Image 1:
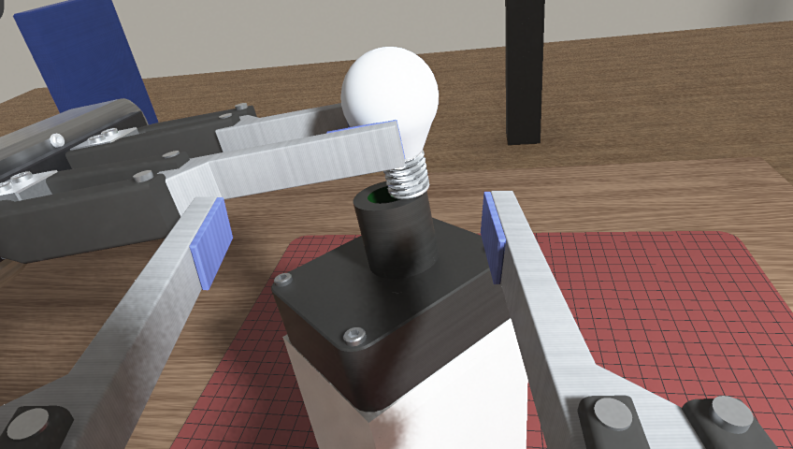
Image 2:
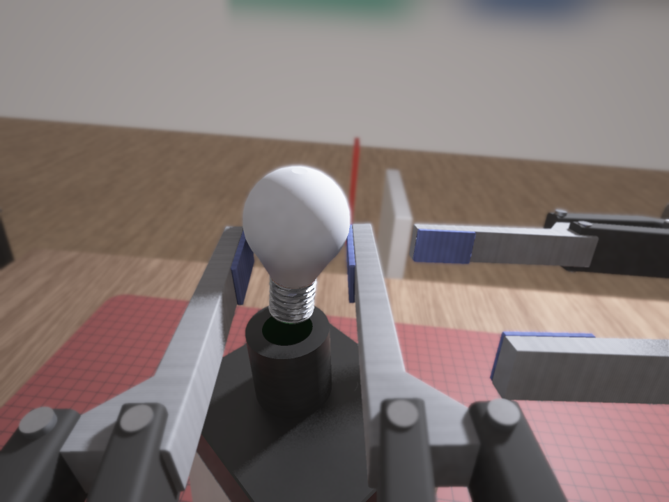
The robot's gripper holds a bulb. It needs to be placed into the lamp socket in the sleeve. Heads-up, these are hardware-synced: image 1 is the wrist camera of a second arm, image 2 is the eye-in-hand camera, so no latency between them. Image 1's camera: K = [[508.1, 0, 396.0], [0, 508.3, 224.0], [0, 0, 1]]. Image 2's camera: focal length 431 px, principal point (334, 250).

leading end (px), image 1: (409, 188)
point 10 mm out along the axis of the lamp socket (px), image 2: (284, 300)
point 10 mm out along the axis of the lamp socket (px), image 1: (383, 165)

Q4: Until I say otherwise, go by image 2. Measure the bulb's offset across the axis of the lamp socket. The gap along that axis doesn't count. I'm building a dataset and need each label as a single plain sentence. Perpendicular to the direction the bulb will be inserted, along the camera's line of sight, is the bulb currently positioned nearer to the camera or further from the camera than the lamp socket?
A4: It is positioned further from the camera.

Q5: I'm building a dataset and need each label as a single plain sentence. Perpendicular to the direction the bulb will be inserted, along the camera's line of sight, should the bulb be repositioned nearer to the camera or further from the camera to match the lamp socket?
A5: It should be repositioned nearer to the camera.
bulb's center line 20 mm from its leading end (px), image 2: (294, 254)
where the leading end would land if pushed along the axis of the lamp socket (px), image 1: (409, 191)

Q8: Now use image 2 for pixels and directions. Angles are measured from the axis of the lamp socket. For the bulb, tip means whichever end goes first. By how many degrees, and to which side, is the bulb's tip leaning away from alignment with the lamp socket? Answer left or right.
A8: 7 degrees, left

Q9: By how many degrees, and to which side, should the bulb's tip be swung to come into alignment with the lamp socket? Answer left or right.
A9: 7 degrees, right
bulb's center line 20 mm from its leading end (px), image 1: (397, 132)
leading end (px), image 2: (291, 309)
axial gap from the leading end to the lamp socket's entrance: 0.9 mm
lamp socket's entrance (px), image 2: (287, 327)
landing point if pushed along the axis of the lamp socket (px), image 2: (291, 312)
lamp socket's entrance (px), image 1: (389, 193)

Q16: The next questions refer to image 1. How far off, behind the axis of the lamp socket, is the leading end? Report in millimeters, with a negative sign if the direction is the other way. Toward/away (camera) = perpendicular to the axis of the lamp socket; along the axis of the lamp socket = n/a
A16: -1.7

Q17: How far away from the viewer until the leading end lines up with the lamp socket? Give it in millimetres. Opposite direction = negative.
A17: 1.7
